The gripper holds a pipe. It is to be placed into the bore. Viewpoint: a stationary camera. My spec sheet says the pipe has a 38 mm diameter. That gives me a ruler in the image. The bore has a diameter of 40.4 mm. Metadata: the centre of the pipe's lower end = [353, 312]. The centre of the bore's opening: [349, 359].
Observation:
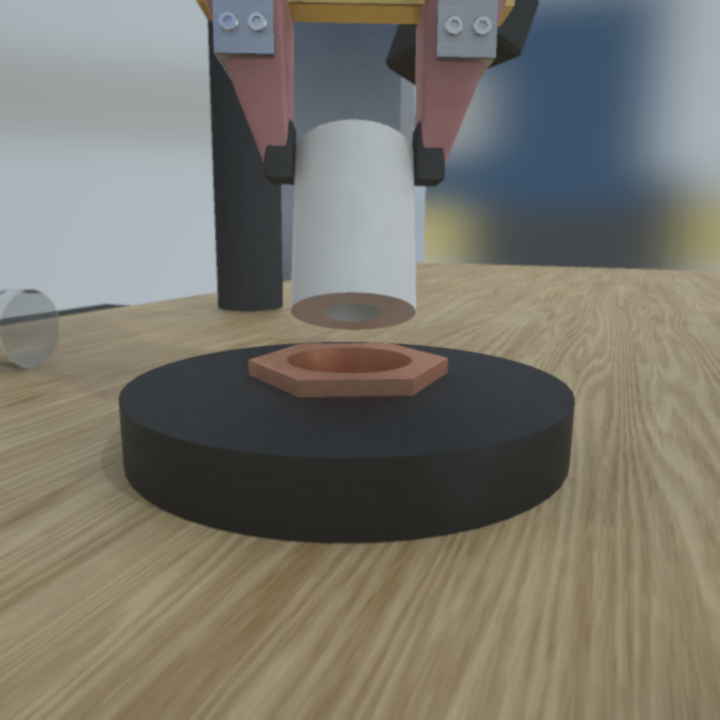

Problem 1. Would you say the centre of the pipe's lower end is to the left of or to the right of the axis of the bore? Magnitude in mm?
right, 1 mm
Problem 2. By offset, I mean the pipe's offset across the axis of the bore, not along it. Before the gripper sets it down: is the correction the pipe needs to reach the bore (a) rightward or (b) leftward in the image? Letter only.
b
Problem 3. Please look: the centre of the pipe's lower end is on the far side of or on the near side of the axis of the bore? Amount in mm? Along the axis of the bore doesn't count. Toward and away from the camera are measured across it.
near side, 9 mm
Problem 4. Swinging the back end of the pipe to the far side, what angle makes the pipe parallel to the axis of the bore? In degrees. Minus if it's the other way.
-25
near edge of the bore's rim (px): [349, 373]
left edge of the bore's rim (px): [287, 358]
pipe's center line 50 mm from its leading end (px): [354, 164]
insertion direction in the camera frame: [-0.01, 0.98, 0.21]
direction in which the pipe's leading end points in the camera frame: [0.00, 0.97, -0.23]
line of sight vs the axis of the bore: 78°
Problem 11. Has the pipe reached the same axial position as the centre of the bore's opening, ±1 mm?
no
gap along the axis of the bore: 16 mm
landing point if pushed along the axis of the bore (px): [353, 365]
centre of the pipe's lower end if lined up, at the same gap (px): [349, 309]
